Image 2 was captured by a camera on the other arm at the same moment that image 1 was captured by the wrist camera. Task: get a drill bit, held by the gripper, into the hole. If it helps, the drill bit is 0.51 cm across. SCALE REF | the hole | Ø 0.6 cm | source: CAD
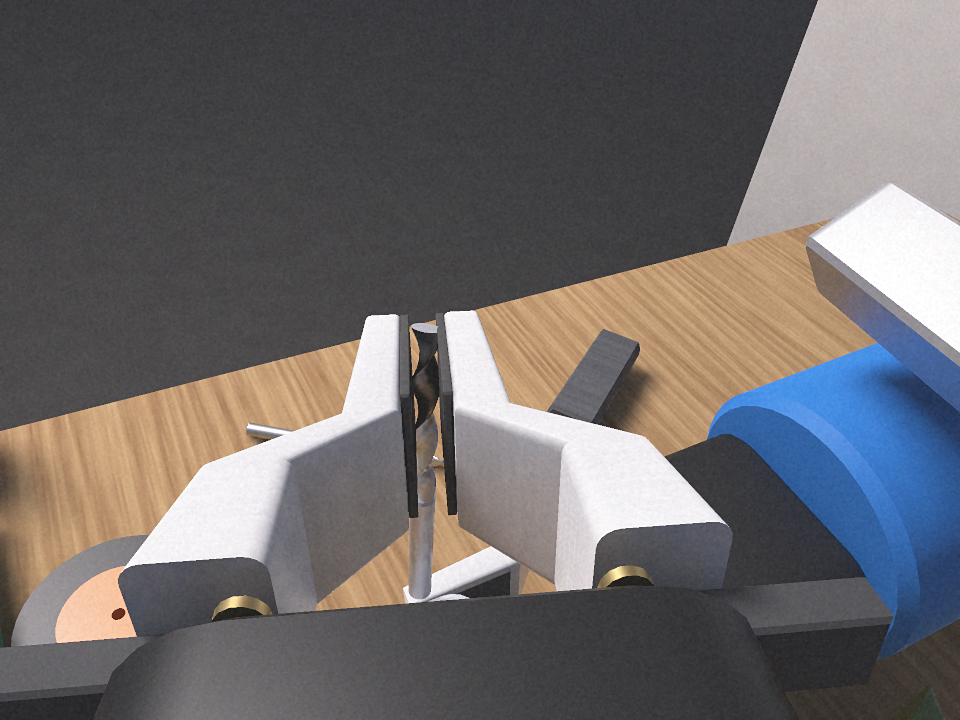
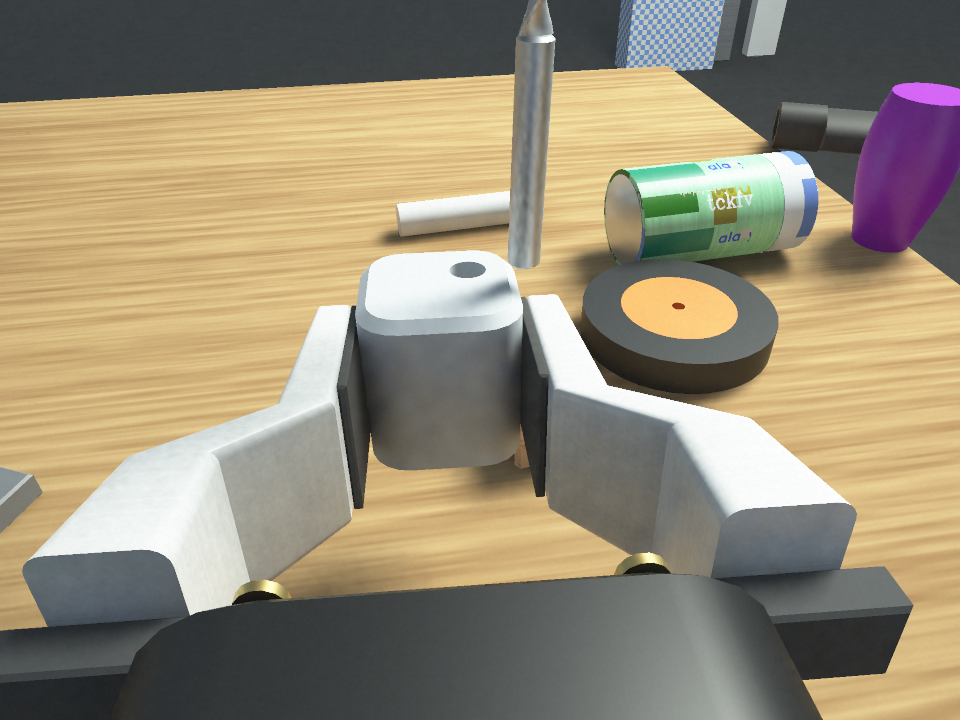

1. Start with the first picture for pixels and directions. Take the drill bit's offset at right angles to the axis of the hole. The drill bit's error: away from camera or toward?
Away from the camera.
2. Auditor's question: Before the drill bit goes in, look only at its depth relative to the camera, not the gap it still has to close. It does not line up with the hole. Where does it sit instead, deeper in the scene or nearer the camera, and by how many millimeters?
Deeper in the scene, 9.7 mm
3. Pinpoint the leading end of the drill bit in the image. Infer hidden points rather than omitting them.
[419, 590]
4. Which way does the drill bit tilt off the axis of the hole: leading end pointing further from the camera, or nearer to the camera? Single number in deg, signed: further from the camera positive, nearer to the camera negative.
-2
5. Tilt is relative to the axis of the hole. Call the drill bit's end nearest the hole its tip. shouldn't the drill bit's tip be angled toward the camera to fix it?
no
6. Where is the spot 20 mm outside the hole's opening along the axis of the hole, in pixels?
[411, 591]
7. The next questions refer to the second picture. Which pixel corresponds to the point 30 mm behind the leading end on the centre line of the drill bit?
[534, 61]
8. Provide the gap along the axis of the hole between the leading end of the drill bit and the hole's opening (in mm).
3.1 mm
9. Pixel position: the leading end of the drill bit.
[523, 263]
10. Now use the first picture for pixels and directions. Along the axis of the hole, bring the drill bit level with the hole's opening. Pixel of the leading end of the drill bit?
[419, 597]
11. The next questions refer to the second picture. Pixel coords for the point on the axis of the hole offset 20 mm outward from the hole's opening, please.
[464, 148]
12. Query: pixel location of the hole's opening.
[467, 269]
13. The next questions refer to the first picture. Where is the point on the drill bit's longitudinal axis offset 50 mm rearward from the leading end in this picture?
[424, 435]
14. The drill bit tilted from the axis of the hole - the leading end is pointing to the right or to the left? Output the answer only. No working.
left
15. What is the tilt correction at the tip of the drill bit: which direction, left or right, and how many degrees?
Right, 2°
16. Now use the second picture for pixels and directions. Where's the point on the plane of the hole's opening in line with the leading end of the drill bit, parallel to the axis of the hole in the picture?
[523, 280]
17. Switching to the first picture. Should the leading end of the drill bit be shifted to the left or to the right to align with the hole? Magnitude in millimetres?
left, 1.8 mm
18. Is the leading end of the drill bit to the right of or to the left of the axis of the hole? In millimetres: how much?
right, 1.8 mm
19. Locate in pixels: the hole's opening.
[413, 639]
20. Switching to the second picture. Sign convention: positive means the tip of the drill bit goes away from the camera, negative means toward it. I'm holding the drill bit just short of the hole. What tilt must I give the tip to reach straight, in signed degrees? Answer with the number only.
-2
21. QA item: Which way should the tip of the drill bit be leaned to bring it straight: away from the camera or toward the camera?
The tip should be leaned 2° toward the camera.
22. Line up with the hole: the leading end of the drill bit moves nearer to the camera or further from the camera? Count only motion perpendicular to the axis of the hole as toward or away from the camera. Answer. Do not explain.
further
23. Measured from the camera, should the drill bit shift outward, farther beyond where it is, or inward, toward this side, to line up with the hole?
Outward
